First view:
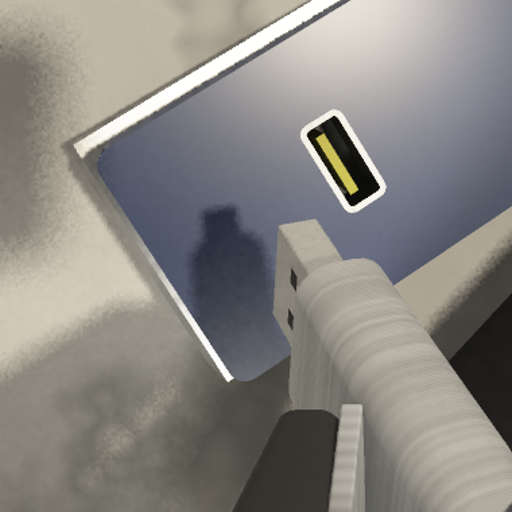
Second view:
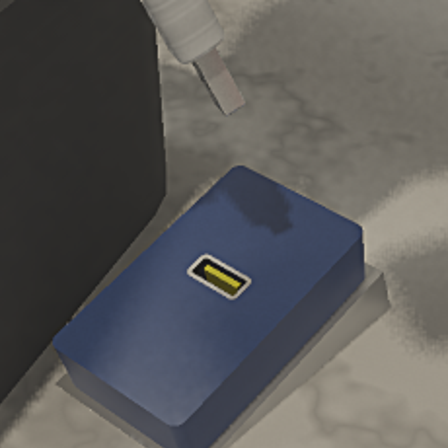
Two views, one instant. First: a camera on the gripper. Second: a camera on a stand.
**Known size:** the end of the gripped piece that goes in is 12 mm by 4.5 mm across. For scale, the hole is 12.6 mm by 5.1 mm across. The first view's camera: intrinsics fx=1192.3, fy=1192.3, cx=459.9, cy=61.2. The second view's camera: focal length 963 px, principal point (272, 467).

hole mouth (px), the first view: (343, 161)
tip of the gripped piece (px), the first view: (294, 266)
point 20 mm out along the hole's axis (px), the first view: (367, 176)
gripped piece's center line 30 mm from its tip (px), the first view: (407, 451)
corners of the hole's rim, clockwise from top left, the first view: (304, 133), (335, 114), (381, 188), (351, 208)
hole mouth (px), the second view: (219, 276)
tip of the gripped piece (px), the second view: (229, 103)
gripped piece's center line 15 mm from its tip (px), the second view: (189, 30)
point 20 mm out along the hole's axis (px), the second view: (202, 211)
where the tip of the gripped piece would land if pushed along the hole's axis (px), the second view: (254, 235)
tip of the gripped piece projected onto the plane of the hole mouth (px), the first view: (265, 219)
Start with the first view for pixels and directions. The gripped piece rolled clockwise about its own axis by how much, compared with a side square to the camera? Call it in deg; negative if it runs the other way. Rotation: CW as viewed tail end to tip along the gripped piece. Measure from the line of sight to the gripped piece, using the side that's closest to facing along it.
+28
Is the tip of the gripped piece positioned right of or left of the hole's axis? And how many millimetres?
left, 11.1 mm
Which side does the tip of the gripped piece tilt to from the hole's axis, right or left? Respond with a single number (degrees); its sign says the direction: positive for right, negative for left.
-14
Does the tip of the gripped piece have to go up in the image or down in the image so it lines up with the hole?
up
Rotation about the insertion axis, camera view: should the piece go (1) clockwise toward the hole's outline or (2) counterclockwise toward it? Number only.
2
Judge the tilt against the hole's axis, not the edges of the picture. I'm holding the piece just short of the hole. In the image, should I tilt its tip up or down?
Down
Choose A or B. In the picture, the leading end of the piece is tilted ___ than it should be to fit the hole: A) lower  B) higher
B
